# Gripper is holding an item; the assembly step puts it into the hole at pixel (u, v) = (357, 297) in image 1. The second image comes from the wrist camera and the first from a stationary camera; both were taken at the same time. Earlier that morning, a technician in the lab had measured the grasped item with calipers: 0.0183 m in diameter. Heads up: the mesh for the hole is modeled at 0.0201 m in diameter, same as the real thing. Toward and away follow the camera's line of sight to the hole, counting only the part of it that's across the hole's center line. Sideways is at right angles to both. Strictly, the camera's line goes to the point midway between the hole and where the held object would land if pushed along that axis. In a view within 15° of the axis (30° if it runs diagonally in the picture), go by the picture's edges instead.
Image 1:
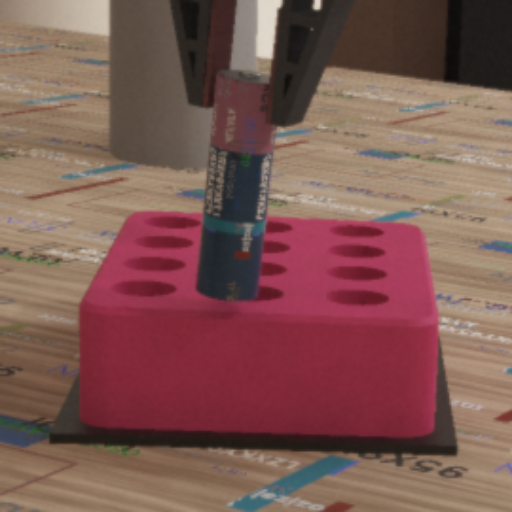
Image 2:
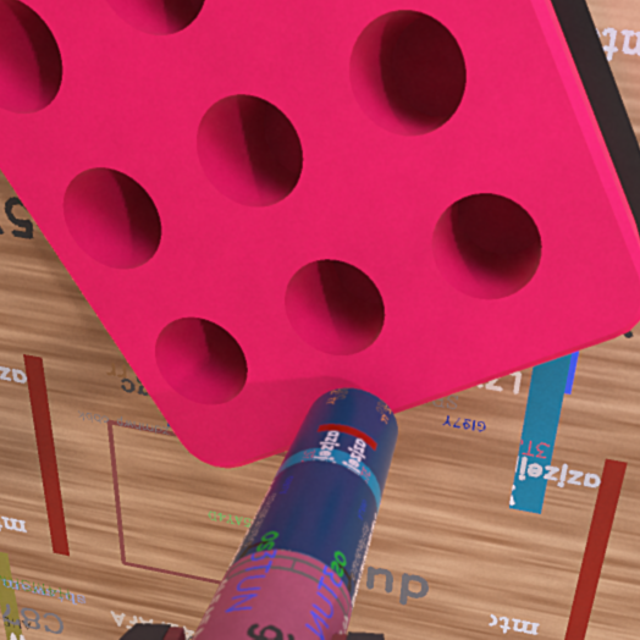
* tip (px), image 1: x=226, y=292
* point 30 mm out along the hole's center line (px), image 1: x=360, y=202
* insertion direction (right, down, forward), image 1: [-0.08, 0.95, 0.30]
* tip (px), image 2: x=352, y=427
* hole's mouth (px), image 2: x=486, y=247
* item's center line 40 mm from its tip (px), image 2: x=295, y=576
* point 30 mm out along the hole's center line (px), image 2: x=459, y=309
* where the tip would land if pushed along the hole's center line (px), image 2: x=360, y=413
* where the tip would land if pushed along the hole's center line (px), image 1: x=226, y=310

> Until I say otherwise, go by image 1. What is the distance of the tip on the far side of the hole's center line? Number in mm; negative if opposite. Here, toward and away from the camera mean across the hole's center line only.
-21.5

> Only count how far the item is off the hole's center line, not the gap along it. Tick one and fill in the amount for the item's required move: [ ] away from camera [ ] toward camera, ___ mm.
Away from camera, 21.5 mm

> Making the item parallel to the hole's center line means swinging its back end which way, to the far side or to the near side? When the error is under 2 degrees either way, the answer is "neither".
far side

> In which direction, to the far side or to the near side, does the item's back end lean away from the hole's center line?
near side

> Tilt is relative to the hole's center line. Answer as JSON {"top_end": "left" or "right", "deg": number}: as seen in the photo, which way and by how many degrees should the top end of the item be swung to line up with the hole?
{"top_end": "left", "deg": 5}

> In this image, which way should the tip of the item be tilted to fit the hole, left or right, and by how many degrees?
Right, 5 degrees

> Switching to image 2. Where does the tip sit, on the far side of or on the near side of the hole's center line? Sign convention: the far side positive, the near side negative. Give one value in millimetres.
44.2

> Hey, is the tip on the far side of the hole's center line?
yes
